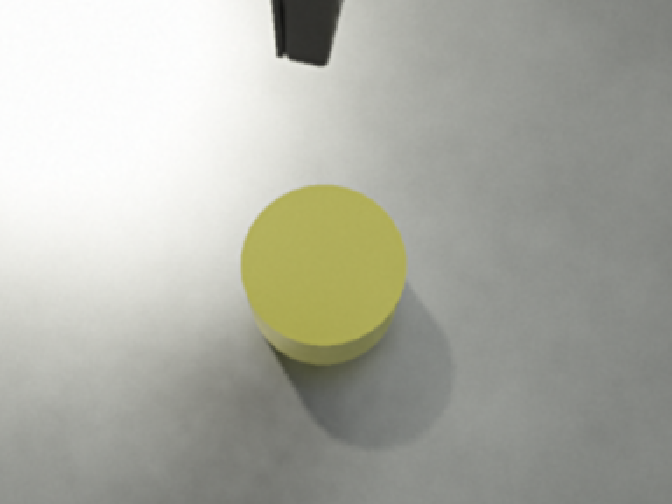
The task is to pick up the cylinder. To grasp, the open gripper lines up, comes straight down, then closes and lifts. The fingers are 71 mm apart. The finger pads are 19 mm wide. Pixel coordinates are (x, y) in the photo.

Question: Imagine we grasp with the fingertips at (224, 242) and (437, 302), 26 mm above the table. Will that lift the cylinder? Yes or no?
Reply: Yes
